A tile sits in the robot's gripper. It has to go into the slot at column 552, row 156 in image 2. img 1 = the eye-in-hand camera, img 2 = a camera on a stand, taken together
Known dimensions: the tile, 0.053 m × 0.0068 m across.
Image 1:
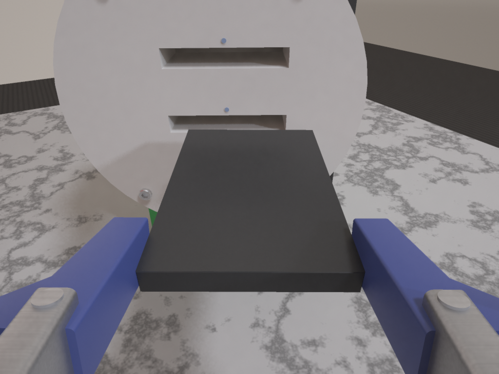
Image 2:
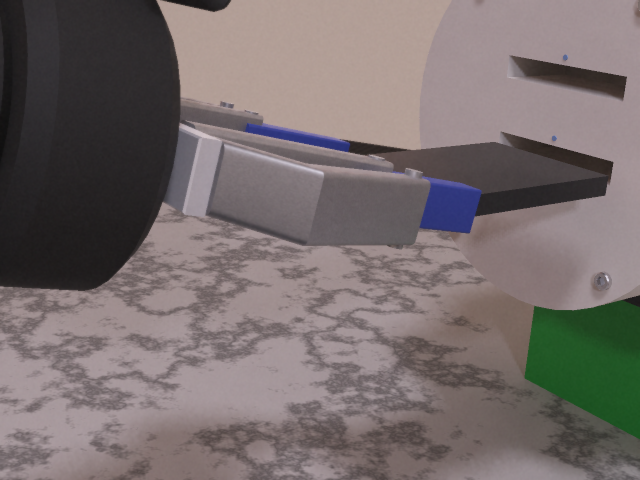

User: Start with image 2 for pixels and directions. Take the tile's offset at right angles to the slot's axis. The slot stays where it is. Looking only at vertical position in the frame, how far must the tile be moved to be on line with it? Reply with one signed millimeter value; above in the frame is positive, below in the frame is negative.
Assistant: +3 mm

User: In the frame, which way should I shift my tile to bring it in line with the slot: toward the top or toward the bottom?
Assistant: top

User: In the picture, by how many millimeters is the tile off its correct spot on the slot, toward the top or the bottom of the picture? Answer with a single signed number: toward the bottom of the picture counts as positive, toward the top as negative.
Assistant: +3 mm

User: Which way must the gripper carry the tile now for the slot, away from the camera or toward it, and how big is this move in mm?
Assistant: Away from the camera, 10 mm.

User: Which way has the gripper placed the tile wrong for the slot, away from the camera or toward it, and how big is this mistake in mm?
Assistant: Toward the camera, 10 mm.
